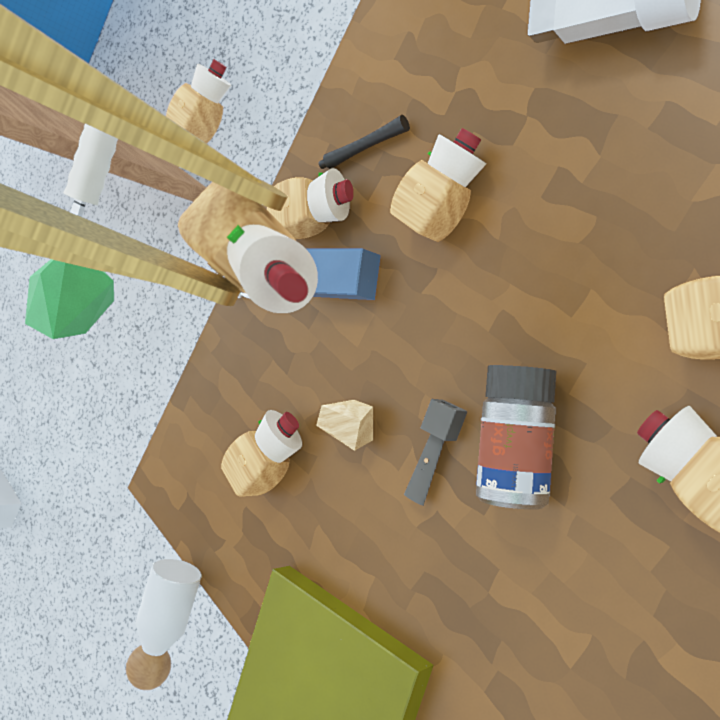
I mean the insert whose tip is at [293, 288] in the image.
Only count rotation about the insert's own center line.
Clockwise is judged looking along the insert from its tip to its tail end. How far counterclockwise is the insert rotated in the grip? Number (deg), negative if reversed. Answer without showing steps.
-20
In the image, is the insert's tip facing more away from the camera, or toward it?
toward
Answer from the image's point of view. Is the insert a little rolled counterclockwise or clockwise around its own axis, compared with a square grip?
clockwise
